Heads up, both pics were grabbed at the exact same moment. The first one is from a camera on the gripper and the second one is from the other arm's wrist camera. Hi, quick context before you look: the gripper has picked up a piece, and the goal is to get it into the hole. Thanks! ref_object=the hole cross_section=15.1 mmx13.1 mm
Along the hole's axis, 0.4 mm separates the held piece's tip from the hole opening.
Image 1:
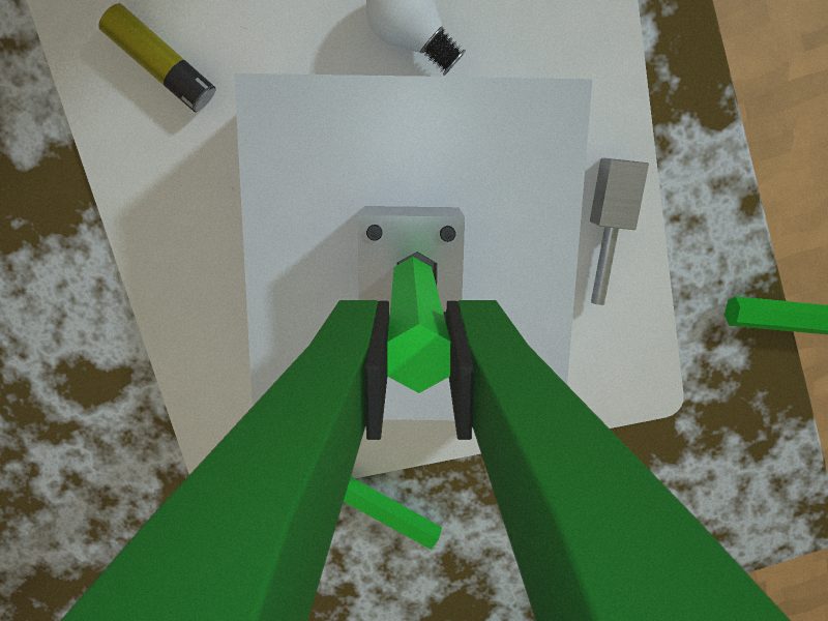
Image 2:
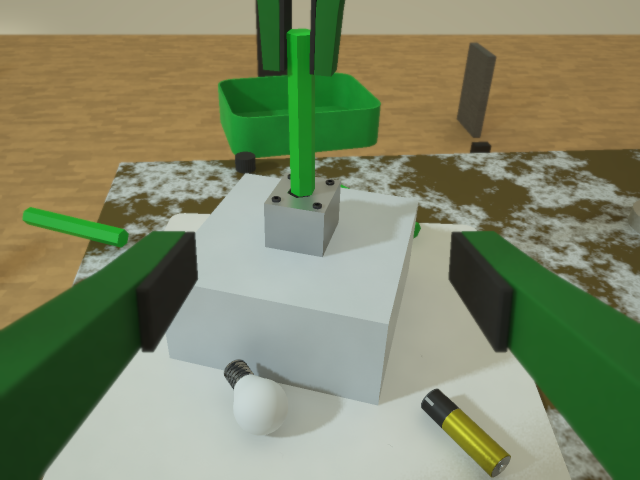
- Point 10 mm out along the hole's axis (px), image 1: [416, 281]
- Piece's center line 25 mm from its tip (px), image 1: [413, 292]
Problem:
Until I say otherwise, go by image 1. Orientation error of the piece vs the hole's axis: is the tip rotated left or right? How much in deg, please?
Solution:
1° left
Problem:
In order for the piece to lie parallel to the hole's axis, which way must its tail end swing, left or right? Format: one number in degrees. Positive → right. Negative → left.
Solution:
-1
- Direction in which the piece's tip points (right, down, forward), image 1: [-0.02, -0.23, 0.97]
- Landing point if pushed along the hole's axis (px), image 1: [412, 277]
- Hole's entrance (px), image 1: [416, 274]
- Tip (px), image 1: [412, 277]
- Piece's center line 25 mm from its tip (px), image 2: [302, 151]
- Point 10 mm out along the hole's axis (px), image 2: [300, 176]
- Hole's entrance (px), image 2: [300, 191]
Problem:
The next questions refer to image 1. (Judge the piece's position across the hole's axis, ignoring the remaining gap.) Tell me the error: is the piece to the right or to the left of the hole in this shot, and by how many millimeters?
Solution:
To the left, 1.4 millimeters
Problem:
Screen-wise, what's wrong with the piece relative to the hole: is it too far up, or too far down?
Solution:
It's too far down on the screen.
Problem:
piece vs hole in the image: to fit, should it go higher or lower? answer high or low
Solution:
high
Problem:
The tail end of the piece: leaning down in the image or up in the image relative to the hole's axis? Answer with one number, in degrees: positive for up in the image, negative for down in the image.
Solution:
2
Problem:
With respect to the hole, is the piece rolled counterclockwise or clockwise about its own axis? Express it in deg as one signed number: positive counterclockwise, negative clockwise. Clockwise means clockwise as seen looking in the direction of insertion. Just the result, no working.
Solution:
1
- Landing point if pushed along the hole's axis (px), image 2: [302, 191]
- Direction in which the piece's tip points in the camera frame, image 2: [-0.01, 0.82, 0.57]
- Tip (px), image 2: [302, 190]
